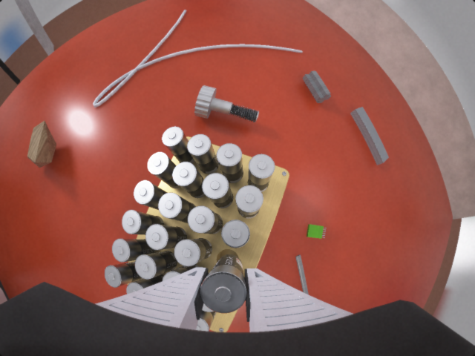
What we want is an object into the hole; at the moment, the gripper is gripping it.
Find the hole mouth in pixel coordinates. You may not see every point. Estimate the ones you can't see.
(227, 259)
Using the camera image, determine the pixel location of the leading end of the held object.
(229, 266)
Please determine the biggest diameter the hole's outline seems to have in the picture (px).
22 px
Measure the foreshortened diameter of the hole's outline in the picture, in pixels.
21 px
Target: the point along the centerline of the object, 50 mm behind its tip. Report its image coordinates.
(225, 283)
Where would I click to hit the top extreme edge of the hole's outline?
(227, 249)
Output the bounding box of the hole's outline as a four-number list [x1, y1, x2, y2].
[216, 249, 238, 270]
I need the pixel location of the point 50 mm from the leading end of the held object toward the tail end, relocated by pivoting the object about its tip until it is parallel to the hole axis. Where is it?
(220, 283)
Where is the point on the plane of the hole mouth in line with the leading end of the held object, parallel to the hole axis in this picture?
(232, 261)
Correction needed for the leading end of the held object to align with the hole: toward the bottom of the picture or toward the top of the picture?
Up
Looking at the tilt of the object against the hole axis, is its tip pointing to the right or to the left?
Left
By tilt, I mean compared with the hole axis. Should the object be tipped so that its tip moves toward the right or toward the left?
Its tip should move toward the right.
